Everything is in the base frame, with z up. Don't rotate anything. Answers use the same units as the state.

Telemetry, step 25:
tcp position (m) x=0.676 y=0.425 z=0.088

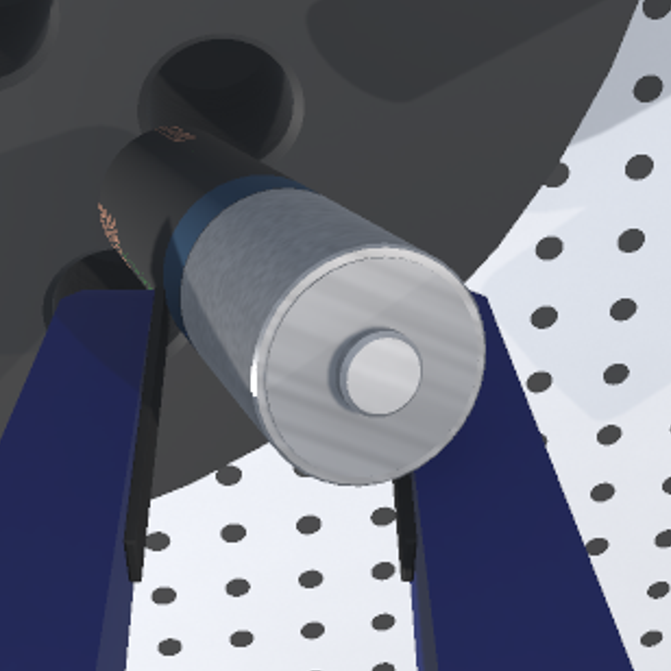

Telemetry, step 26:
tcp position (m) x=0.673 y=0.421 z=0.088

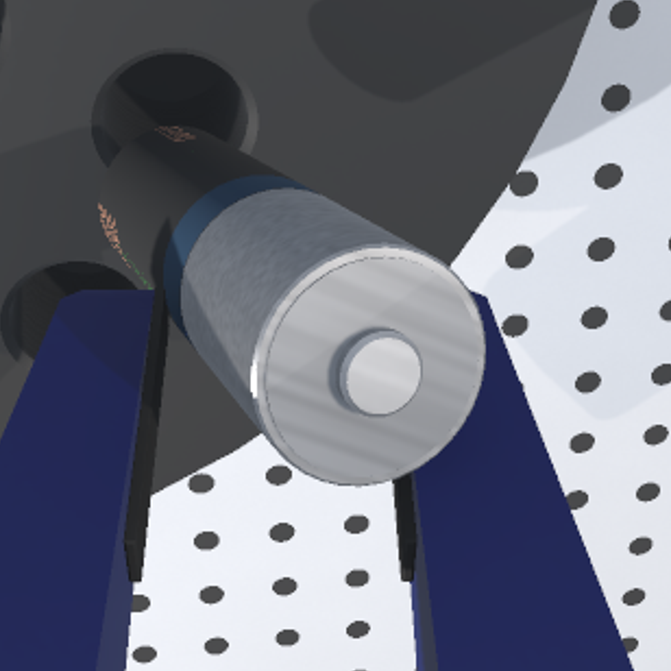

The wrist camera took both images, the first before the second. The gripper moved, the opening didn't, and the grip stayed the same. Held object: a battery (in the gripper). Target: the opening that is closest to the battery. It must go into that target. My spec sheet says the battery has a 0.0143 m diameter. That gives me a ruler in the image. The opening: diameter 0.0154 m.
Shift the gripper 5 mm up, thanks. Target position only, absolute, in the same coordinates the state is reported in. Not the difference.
x=0.673 y=0.421 z=0.093

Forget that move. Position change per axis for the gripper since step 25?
x=-0.003 y=-0.004 z=0.000

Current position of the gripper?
x=0.673 y=0.421 z=0.088

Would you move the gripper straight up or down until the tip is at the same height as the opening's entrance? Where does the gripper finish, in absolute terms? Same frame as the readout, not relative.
x=0.673 y=0.421 z=0.074
